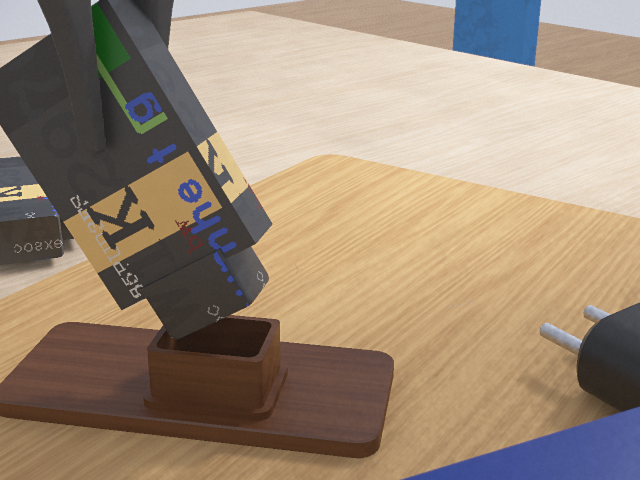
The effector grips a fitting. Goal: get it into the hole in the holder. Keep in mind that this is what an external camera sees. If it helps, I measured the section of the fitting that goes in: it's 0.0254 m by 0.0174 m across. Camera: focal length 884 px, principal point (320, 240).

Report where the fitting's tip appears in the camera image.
(222, 309)
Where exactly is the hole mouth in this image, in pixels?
(215, 334)
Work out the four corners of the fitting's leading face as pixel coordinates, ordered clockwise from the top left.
(197, 312), (270, 278), (250, 305), (173, 341)
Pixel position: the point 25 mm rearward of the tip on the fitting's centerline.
(170, 226)
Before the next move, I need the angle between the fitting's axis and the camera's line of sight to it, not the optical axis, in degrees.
78
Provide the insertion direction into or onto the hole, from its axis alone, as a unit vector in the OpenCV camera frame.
[0.00, 0.92, 0.40]
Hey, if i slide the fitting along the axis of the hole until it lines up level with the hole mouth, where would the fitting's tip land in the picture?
(224, 337)
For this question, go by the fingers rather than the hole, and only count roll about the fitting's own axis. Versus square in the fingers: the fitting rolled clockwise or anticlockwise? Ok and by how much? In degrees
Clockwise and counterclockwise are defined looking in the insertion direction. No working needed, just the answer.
19 degrees anticlockwise
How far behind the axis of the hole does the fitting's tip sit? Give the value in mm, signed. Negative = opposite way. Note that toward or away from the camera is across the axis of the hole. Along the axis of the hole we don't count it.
-1.9
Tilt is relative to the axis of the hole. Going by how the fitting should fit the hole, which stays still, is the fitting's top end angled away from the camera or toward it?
The top end is angled 14 degrees away from the camera.
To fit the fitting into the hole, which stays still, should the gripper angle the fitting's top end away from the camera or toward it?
Angle the top end 14 degrees toward the camera.
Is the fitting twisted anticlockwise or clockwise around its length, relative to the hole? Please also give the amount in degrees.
3 degrees clockwise
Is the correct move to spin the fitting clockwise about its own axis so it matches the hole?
No
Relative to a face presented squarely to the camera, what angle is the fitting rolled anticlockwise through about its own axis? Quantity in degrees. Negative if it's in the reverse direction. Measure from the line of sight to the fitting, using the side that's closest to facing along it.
-31
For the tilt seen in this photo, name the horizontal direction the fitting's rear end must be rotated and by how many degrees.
Right, 28°
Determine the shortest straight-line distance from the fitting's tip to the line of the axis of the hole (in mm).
3.0
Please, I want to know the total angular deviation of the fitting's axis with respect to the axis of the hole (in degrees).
32
